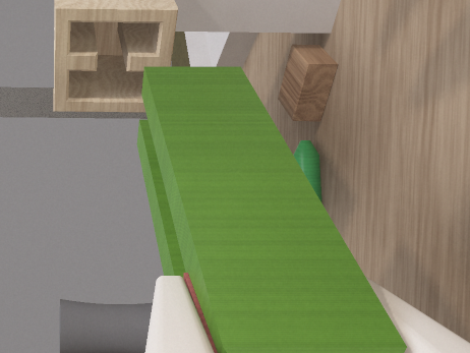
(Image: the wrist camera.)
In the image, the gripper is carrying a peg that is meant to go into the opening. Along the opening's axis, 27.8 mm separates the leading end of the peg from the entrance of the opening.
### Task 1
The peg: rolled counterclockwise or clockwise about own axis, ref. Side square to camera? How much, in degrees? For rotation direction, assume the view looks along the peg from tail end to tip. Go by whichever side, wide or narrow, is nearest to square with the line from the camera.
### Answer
24° clockwise
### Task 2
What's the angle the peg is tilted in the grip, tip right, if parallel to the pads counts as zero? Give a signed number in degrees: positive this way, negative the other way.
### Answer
0
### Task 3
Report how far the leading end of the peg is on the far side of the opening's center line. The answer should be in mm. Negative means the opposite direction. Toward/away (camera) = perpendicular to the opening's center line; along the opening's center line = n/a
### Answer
7
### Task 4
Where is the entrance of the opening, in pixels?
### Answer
(112, 63)
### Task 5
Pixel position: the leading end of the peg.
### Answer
(186, 105)
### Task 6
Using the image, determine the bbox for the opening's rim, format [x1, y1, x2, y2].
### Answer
[68, 23, 159, 100]
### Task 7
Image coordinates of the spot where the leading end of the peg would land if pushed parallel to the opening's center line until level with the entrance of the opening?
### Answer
(170, 65)
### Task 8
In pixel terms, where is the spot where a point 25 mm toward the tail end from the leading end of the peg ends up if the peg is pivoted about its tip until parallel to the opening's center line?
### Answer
(203, 153)
